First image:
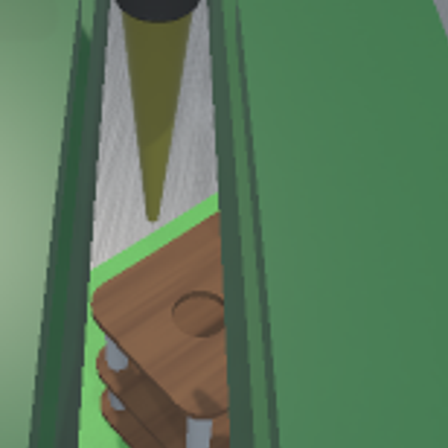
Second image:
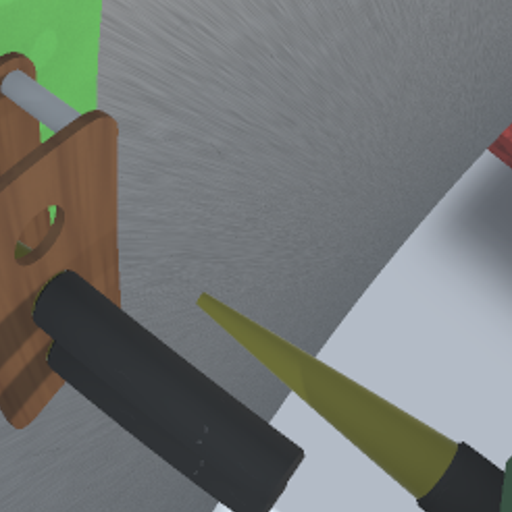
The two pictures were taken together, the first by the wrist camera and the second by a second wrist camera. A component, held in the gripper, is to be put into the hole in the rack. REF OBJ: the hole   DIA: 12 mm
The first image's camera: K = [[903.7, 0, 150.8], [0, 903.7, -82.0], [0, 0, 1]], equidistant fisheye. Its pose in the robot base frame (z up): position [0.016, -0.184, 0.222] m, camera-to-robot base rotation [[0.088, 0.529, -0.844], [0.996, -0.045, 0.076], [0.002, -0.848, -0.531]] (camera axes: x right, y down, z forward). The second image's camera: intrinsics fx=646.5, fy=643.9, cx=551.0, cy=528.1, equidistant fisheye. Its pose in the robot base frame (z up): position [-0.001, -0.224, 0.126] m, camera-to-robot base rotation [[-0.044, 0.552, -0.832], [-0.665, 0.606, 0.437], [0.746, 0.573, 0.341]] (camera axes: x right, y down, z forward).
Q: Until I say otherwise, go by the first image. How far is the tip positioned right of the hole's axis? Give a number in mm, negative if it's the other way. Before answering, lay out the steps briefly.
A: Tip at (152, 218), hole at (200, 313)
Gap along the axis ≈ 34.9 mm
Pushed straight in, it lands at (152, 321)
Its miss has a component of 48.3 px left
Scale that way ≈ 4.85 px/mm
Offset = 48.3 / 4.85 = 10.0 mm
Answer: -10.0
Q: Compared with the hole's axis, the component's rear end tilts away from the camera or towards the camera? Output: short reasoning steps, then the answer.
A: If it were straight, the component would be seen about 39° from end-on
It's seen about 43° from end-on
Its rear end leans 43 - 39 = 4° away from the camera, so its tip points towards the camera
Answer: Away
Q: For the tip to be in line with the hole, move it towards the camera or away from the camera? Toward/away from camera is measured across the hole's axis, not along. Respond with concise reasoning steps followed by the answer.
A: The first image: tip at (152, 218), hole at (200, 313)
The second image: tip at (200, 298), hole at (39, 235)
Let g be the gap along the axis, d the offset away from the first image's camera, and s the offset to the right in the first image
s ≈ -9.9 mm
In the first image it looks 16.6 mm out along the axis: 0.54 g + 0.84 d + 0.04 s = 16.6
In the second image it looks 26.1 mm out along the axis: 0.85 g + 0.47 d + 0.24 s = 26.1
Solving: g = 34.6 mm, d = -2.0 mm
Answer: Away
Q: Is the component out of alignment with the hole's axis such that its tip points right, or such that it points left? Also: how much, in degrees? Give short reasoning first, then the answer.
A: Tip at (152, 218)
30 mm back along its center line: (155, 88)
If it were straight, that would be at (153, 97)
The difference has a component of 1.6 px right
At about 6.39 px/mm, that's 1.6 / 6.39 = 0.3 mm
Its rear end leans asin(0.3 / 30) = 1° that way, so its tip points left
Answer: 1° left
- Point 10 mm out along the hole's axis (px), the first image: (202, 287)
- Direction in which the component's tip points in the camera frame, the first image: [-0.01, 0.88, 0.47]
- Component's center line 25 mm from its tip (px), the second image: (327, 391)
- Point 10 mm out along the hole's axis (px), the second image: (75, 265)
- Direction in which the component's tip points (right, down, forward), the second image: [-0.73, -0.55, -0.40]
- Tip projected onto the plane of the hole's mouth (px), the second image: (55, 185)
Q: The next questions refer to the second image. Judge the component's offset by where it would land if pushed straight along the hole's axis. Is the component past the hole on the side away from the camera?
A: No
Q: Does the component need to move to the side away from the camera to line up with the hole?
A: Yes
